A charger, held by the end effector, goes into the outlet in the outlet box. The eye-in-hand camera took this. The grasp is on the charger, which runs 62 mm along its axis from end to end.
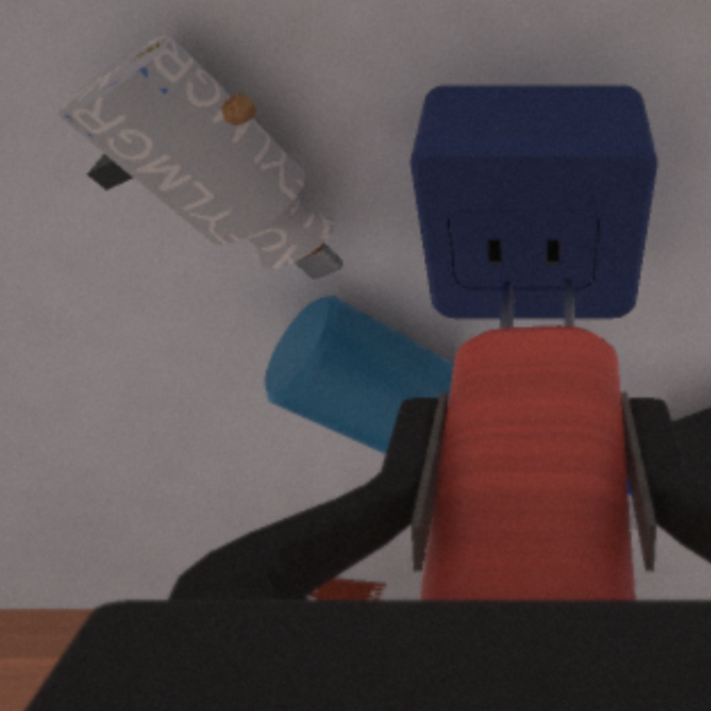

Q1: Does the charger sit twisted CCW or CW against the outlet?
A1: It sits twisted 8° CCW.
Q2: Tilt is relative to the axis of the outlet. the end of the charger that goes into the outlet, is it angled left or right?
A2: right
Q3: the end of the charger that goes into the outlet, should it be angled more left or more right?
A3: left
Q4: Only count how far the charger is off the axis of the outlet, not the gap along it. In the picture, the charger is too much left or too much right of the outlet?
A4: Too much right
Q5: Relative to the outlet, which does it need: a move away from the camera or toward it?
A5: toward
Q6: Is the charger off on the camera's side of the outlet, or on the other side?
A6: the other side
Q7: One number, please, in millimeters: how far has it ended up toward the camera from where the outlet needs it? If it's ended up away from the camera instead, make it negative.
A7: -2.9 mm
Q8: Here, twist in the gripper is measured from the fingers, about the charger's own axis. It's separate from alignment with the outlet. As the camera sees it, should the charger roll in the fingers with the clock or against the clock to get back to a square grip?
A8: with the clock
